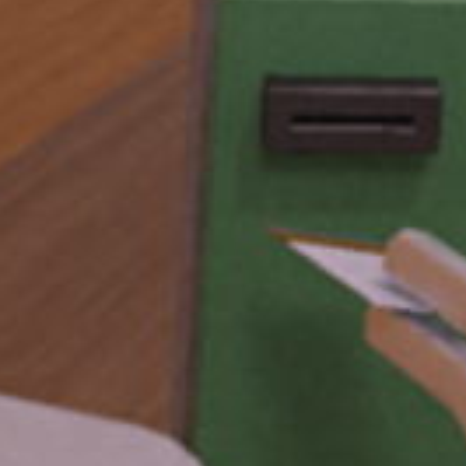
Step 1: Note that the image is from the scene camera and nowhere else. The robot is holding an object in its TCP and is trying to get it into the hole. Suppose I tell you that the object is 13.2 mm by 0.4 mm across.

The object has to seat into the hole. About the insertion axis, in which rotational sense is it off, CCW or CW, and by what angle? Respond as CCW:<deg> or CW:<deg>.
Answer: CW:11

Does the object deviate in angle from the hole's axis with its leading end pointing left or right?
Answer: Left

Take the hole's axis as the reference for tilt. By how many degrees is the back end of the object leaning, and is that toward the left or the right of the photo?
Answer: 13°, toward the right.

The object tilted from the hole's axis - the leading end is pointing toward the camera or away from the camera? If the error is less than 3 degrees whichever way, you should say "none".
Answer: Away

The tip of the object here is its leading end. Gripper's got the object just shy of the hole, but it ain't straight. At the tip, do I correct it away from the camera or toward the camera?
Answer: Toward

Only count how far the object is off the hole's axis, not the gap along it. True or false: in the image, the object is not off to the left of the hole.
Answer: False

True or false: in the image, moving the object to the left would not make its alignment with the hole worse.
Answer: False

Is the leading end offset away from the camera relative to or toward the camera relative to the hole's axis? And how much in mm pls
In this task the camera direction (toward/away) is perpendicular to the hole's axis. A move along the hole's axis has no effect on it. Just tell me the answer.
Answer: Away, 5.8 mm

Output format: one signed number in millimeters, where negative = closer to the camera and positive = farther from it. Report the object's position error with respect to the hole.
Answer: 5.8
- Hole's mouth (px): x=353, y=122
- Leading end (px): x=321, y=234
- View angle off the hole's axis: 21 degrees
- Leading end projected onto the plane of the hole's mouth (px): x=308, y=184
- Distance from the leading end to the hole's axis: 9.1 mm
